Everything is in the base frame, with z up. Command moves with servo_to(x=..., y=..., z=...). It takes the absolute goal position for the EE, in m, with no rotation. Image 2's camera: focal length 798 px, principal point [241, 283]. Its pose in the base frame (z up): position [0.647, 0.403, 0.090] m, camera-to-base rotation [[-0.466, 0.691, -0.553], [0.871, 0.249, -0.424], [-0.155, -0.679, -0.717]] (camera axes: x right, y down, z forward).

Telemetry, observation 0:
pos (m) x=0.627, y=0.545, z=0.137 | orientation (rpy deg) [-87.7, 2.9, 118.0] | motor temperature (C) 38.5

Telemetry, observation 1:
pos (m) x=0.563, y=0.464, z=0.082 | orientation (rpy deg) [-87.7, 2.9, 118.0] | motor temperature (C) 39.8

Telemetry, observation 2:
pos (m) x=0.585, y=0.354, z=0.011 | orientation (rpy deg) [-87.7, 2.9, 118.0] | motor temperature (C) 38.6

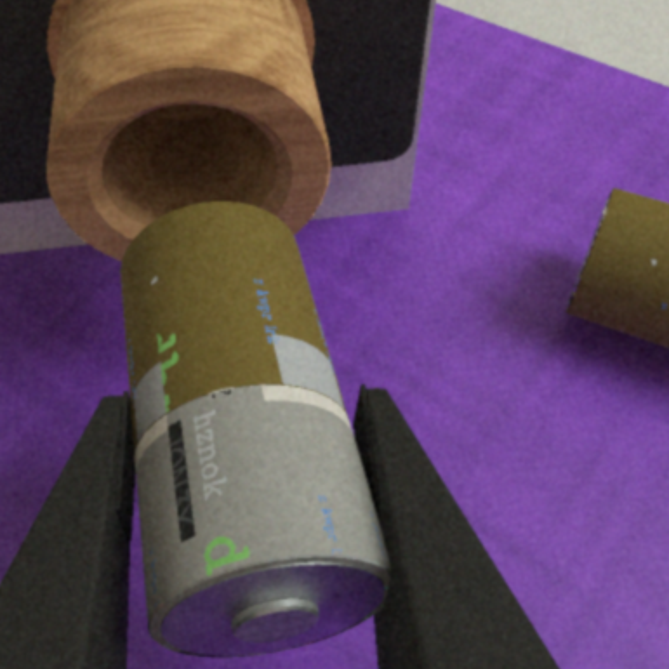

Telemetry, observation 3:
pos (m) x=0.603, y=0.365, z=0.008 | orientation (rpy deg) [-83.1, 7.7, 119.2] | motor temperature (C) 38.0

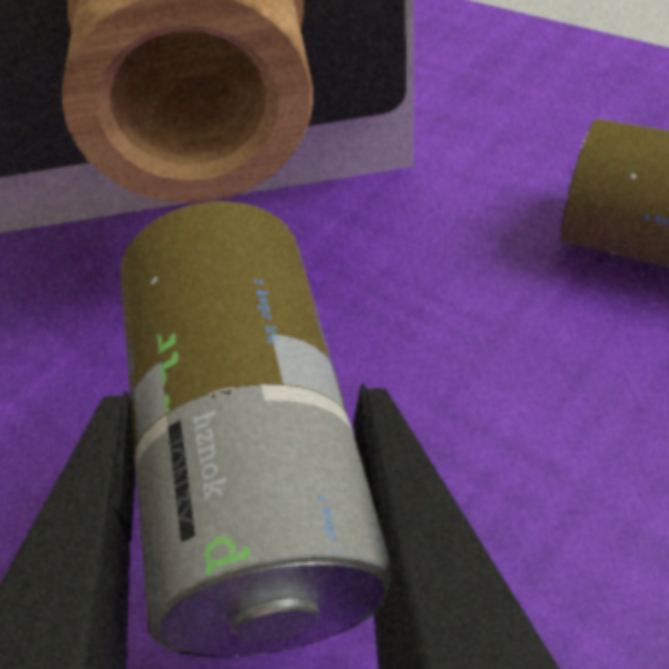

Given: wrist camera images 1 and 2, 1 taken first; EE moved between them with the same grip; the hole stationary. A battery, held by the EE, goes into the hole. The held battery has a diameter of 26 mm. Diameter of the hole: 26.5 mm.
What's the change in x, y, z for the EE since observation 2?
x=0.018, y=0.011, z=-0.003
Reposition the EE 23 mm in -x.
servo_to(x=0.580, y=0.365, z=0.008)
